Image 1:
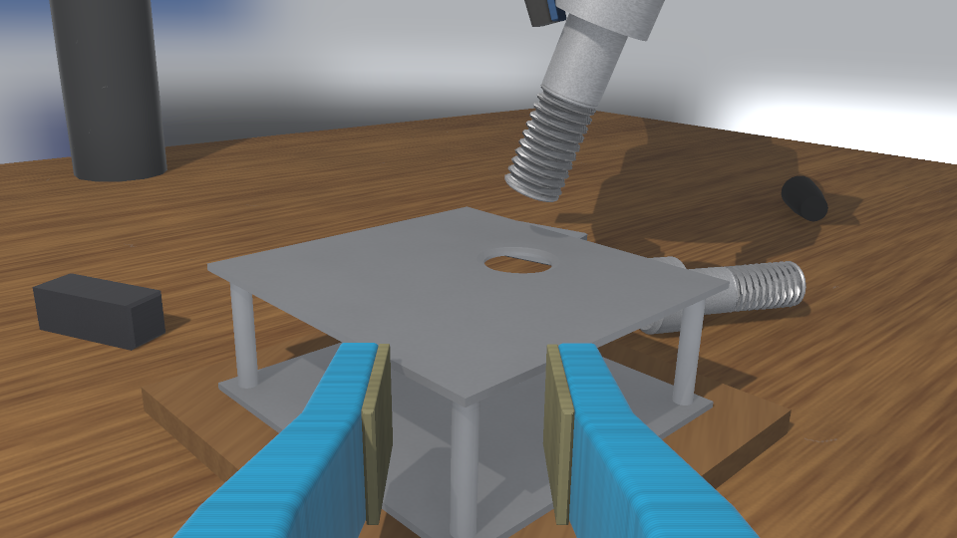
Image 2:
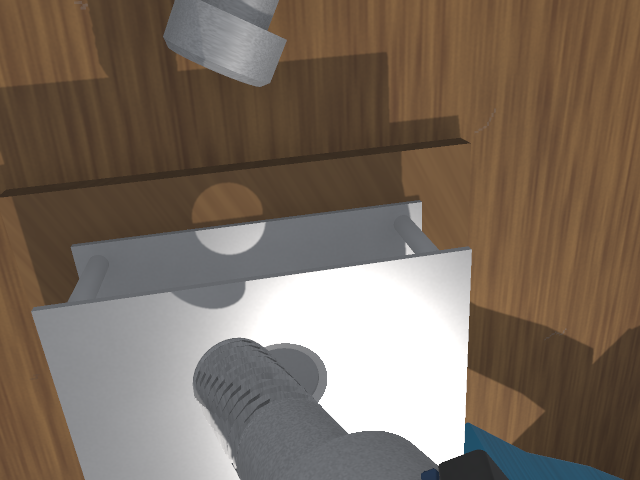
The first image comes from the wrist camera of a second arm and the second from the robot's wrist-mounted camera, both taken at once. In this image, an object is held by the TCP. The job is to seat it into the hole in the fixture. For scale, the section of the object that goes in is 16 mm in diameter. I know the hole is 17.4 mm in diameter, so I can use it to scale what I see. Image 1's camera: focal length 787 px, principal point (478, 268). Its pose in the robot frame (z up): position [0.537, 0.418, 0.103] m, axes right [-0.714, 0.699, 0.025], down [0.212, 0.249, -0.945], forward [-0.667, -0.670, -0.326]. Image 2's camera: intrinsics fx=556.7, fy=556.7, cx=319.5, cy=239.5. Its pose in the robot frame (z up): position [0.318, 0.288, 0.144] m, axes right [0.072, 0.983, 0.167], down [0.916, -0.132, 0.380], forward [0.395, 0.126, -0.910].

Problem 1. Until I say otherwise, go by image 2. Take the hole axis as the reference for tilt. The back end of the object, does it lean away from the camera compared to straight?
No
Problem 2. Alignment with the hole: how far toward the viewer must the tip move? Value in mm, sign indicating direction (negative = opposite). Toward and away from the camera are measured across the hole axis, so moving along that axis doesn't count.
-14.1
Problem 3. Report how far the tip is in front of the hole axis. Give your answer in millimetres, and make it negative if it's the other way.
14.1
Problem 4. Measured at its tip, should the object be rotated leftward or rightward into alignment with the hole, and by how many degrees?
Rightward, 17°
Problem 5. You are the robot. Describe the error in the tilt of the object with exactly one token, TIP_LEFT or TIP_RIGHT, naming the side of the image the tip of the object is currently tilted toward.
TIP_LEFT
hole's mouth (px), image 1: (518, 259)
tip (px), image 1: (531, 189)
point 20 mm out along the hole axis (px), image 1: (521, 182)
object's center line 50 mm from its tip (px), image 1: (606, 5)
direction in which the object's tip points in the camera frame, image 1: [-0.34, 0.85, 0.40]
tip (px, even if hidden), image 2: (232, 375)
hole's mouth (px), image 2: (281, 383)
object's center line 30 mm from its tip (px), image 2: (294, 458)
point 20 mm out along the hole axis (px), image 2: (292, 447)
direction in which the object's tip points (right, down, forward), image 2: [-0.43, -0.18, 0.88]
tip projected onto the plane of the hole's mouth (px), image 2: (231, 335)
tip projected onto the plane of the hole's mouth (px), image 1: (528, 240)
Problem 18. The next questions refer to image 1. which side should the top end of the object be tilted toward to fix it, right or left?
left
